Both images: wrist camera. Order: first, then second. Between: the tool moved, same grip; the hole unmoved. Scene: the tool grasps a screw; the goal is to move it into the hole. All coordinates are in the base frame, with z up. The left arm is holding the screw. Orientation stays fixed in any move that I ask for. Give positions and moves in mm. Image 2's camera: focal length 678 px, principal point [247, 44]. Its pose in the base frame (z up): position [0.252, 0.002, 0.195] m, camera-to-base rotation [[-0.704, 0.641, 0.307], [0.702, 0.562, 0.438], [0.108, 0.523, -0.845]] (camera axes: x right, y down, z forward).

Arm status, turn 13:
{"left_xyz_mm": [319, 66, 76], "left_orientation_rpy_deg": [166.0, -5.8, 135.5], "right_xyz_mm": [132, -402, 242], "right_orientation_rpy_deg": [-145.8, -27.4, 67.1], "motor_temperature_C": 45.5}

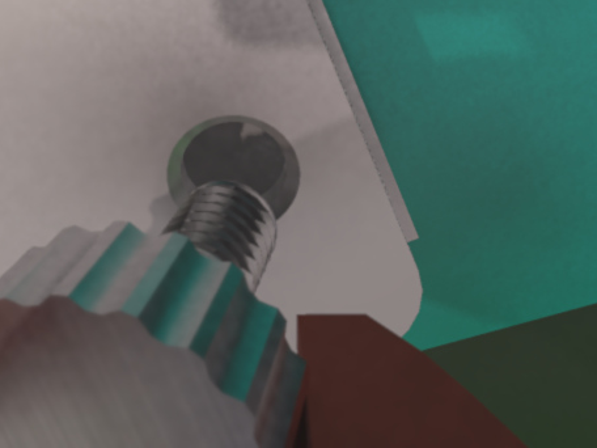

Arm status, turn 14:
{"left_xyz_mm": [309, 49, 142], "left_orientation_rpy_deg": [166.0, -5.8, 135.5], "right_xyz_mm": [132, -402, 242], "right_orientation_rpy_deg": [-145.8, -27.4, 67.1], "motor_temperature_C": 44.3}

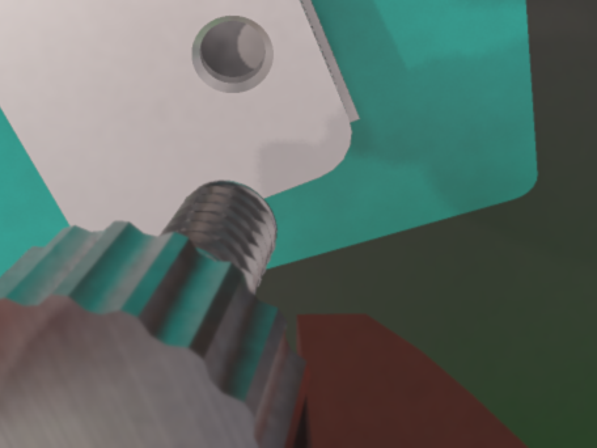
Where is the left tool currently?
[309, 49, 142]
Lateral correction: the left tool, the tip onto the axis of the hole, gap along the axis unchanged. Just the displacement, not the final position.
[-2, -3, -1]
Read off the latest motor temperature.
44.3 C
